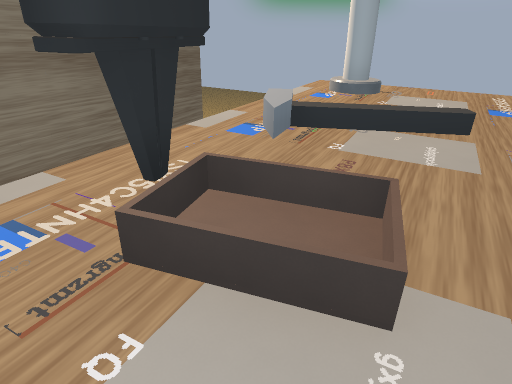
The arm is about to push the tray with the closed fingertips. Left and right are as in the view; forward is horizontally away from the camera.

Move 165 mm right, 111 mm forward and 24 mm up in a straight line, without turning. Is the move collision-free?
Yes.
